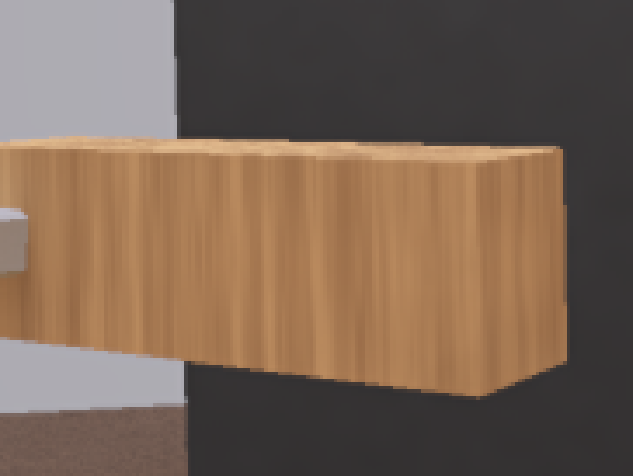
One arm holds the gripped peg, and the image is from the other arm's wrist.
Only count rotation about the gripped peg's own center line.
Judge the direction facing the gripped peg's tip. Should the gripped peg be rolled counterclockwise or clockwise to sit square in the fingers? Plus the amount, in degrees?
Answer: 4.2 degrees clockwise
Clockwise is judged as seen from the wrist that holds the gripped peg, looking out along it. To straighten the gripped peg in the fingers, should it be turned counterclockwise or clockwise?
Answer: Counterclockwise
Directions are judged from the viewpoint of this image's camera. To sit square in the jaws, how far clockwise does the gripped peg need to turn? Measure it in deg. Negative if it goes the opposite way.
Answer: 4.2
